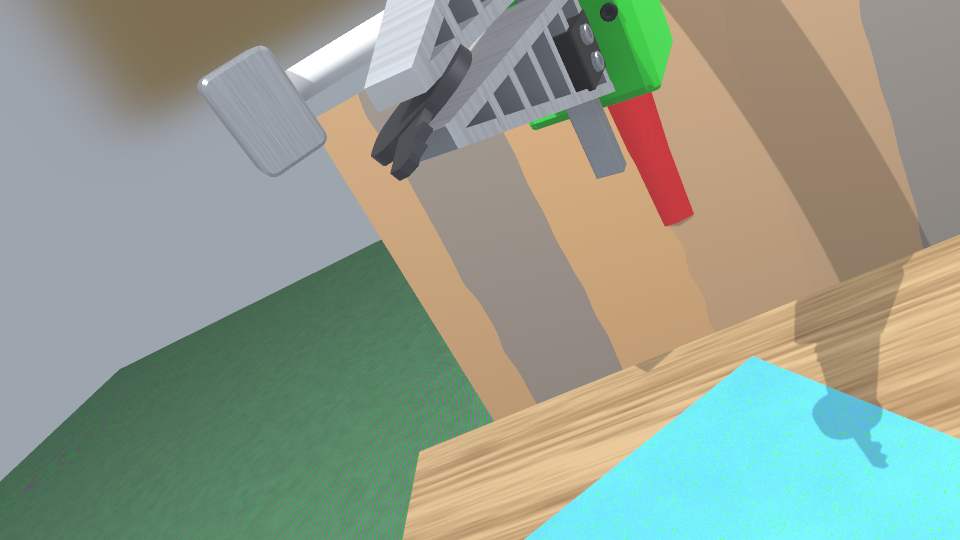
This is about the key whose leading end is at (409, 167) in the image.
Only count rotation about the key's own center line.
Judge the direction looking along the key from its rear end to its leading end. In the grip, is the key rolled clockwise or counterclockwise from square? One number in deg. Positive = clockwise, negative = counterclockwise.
20
